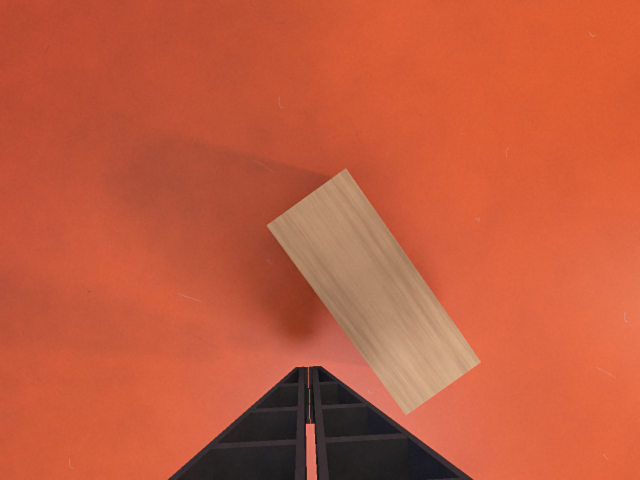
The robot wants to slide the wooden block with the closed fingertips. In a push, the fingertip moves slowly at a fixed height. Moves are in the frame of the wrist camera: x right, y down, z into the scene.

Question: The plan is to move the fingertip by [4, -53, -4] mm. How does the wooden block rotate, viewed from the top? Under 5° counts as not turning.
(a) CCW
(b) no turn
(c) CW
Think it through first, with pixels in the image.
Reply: The push goes from [308, 385] to [318, 262].
In the image, it goes mostly up.
The center of mass is at [367, 284].
The push's line passes left of the center of mass.
Pushing up, left of the center of mass, turns it clockwise.
Answer: c

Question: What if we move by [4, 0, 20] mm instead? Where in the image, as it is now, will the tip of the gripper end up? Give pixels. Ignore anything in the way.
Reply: [319, 369]

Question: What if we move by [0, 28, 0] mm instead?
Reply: [308, 450]

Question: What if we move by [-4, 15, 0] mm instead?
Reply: [300, 419]
